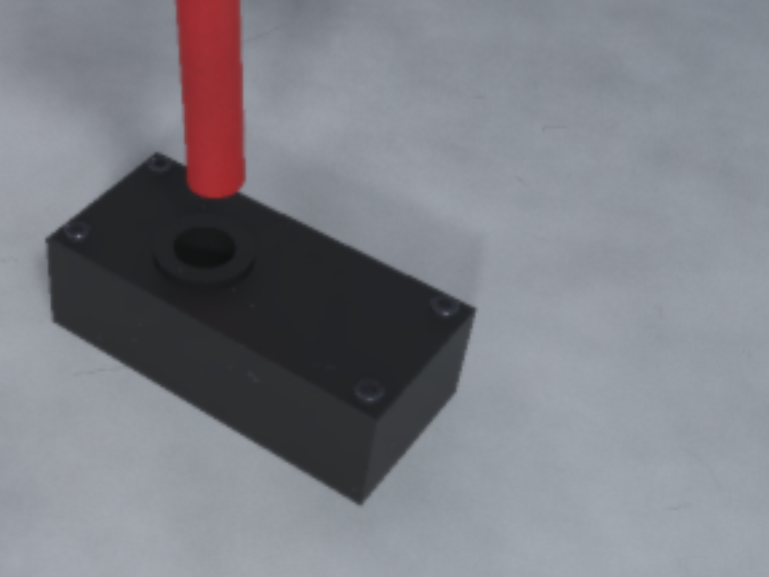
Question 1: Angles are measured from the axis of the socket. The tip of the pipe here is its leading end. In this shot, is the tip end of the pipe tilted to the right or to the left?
It's tilted to the right.

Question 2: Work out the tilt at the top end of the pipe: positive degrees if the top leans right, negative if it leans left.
-4.1°

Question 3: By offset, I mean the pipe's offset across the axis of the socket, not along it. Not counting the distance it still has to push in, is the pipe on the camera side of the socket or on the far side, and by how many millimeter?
On the far side, 3.9 mm.

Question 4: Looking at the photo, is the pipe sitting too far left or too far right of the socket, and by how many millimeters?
Too far right, 2.1 mm

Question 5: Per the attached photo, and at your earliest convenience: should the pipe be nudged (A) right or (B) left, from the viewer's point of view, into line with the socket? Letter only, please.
B

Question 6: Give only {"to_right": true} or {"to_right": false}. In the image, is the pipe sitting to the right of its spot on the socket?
{"to_right": true}
